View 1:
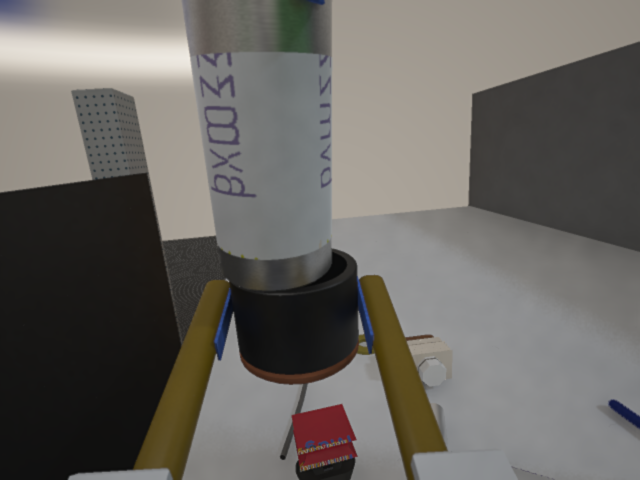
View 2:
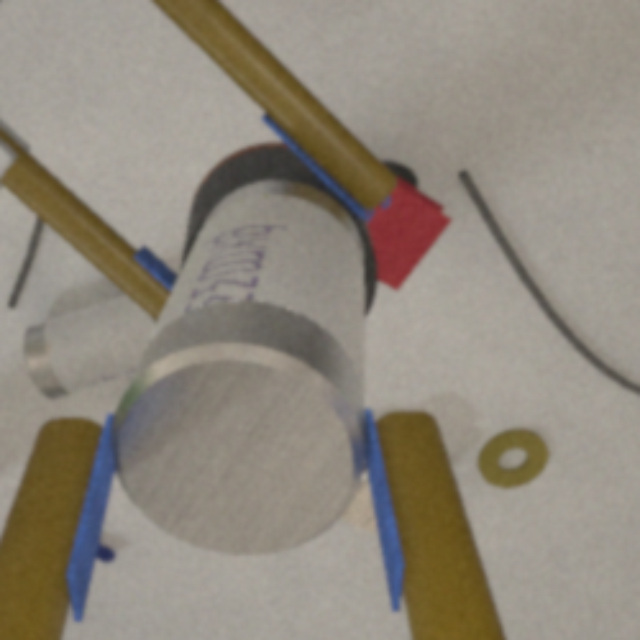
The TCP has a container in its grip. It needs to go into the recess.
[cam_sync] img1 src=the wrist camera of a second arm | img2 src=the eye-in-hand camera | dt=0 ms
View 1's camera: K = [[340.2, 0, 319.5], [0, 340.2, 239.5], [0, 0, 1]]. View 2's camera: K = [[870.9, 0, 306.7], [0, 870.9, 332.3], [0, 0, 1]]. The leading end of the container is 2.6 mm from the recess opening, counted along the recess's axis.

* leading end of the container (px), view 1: (277, 265)
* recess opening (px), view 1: (293, 265)
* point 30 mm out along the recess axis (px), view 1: (287, 194)
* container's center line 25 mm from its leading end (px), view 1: (273, 205)
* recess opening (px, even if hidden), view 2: (279, 281)
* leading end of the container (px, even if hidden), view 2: (280, 258)
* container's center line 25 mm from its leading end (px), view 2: (271, 298)
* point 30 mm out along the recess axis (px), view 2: (283, 338)
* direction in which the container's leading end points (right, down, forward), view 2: [0.06, -0.45, 0.89]
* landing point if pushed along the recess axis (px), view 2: (280, 254)
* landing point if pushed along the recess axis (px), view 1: (278, 271)
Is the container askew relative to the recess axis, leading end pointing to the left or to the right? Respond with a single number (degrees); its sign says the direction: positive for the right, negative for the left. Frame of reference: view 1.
-1
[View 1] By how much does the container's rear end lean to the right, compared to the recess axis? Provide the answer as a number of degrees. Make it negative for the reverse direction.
1
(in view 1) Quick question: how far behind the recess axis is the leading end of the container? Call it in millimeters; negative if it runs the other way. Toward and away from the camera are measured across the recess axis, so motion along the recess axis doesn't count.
-5
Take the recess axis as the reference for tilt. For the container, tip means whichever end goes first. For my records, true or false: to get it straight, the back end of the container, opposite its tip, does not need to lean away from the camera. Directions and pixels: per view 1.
False
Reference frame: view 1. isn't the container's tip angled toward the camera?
no
